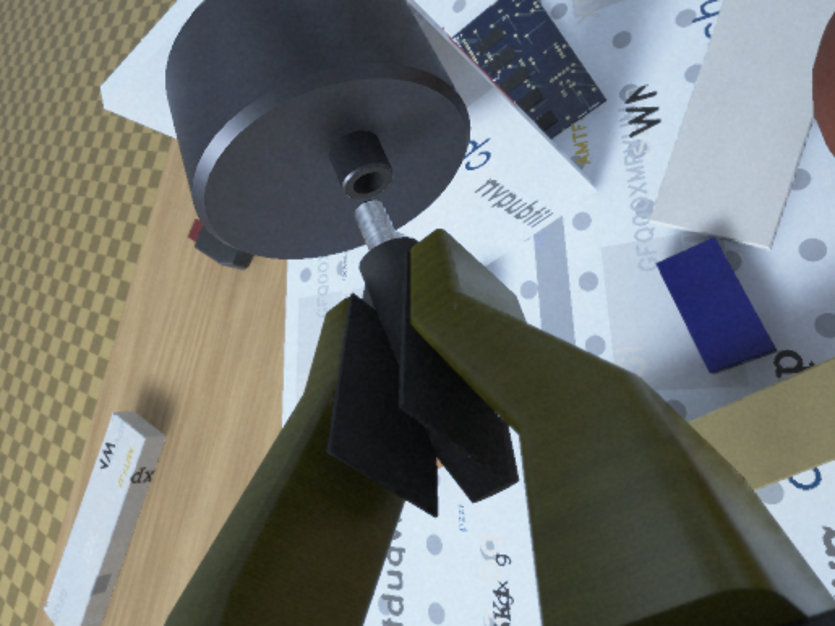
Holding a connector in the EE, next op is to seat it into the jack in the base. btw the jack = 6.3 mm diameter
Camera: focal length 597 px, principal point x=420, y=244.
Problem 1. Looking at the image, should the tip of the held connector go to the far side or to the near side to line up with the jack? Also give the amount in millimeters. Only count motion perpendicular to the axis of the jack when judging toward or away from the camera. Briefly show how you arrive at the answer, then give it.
Tip at x=367, y=207, jack at x=368, y=183
Gap along the axis ≈ 7.5 mm
Pushed straight in, it lands at x=353, y=175
Its miss has a component of 13.2 px to the near side
Scale that way ≈ 3.15 px/mm
Offset = 13.2 / 3.15 = 4.2 mm
Answer: Far side, 4.2 mm
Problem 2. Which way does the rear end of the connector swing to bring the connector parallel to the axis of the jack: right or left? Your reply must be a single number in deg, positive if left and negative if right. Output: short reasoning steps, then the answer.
Tip at x=367, y=207
50 mm back along its center line: x=493, y=486
If it were straight, that would be at x=485, y=490
The difference has a component of 8.6 px right
At about 7.29 px/mm, that's 8.6 / 7.29 = 1.2 mm
Its rear end leans asin(1.2 / 50) = 1° that way, so its tip points left
Answer: 1
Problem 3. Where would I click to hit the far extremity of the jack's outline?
x=372, y=191
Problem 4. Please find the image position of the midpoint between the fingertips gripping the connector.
x=420, y=307
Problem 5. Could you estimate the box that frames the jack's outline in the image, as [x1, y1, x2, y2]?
[353, 172, 384, 193]
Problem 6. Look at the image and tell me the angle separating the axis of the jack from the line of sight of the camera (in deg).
55°
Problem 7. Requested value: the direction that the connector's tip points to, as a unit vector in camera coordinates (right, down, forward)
[-0.39, -0.79, 0.47]
